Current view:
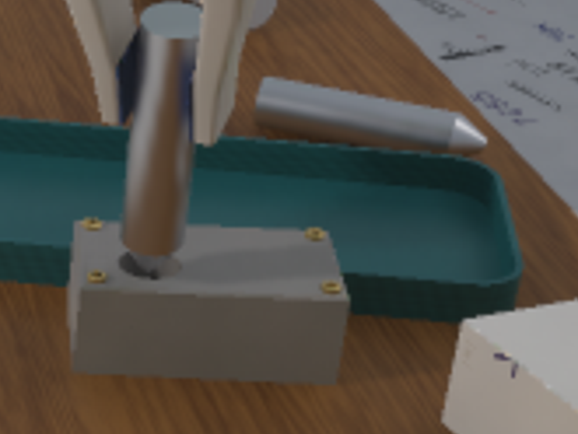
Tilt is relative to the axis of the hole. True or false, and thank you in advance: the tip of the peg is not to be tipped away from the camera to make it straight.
True
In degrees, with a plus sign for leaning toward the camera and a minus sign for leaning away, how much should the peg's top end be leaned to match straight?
-11°
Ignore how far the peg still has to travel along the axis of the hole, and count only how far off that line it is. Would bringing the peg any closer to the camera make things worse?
Yes
